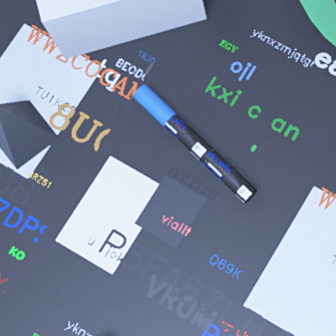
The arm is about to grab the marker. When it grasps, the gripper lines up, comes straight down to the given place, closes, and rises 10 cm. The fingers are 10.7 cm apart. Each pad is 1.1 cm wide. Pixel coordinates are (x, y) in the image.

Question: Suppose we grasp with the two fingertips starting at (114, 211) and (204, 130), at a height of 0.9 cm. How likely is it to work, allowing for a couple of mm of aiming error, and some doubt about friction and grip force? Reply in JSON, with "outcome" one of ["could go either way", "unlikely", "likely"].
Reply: {"outcome": "could go either way"}
